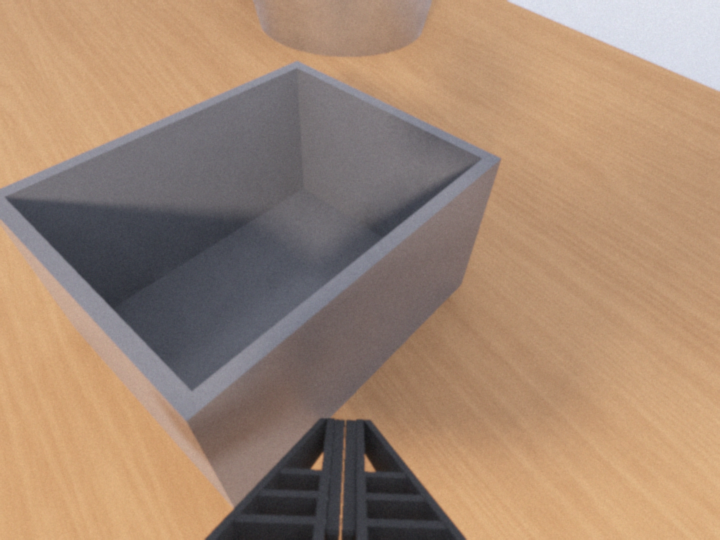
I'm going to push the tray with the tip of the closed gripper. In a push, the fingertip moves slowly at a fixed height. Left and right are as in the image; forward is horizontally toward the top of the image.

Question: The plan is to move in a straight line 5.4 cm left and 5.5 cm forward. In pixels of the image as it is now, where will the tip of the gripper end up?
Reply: (165, 248)

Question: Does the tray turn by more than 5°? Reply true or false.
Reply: true

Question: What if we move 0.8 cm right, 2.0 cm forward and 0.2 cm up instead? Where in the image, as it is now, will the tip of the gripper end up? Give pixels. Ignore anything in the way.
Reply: (380, 353)

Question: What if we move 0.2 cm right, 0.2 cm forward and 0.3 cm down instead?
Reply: (354, 429)

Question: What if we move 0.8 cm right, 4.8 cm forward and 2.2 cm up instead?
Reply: (383, 216)
